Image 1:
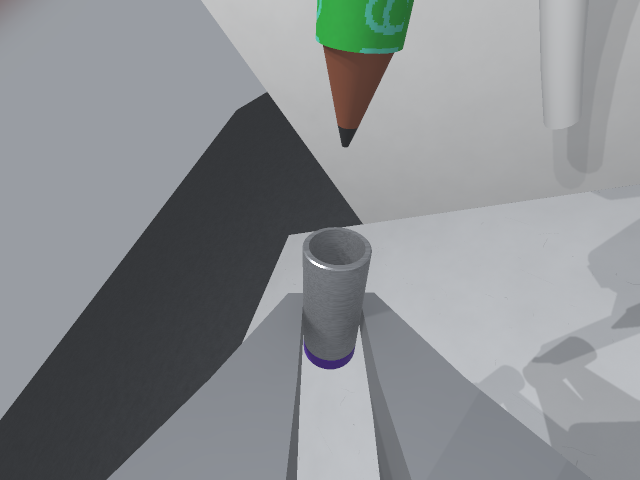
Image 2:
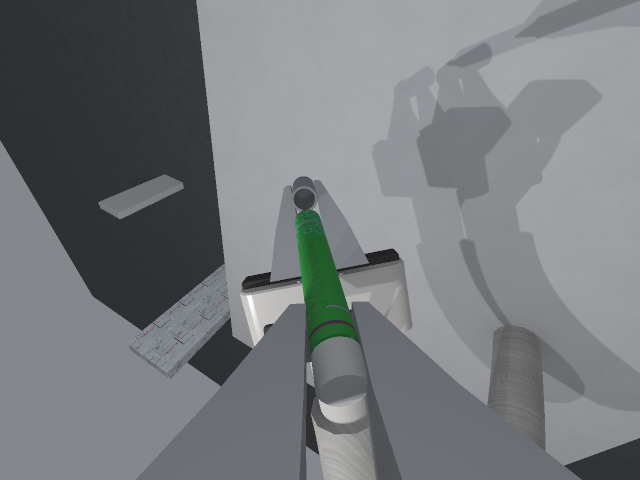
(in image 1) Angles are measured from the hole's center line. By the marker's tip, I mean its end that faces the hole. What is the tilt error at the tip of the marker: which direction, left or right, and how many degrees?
Left, 3°

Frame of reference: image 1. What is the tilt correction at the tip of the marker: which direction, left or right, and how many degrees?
Right, 3°

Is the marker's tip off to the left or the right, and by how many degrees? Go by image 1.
The left, 3°

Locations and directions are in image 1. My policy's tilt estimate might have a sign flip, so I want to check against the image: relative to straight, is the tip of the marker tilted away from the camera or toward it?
The tip is tilted away from the camera.

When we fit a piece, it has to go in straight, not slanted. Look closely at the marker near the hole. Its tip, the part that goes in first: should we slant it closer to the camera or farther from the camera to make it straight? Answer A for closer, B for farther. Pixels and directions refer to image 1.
A

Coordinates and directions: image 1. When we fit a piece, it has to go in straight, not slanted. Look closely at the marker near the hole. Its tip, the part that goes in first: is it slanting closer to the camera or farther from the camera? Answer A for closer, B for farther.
B
